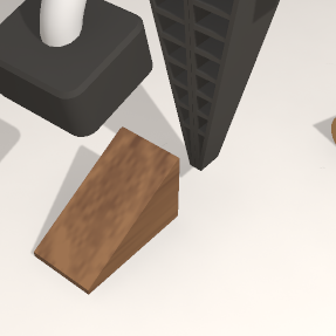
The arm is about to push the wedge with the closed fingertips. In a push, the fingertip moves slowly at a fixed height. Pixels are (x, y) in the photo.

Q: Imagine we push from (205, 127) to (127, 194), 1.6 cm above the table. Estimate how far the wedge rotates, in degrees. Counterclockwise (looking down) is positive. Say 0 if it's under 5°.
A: 0
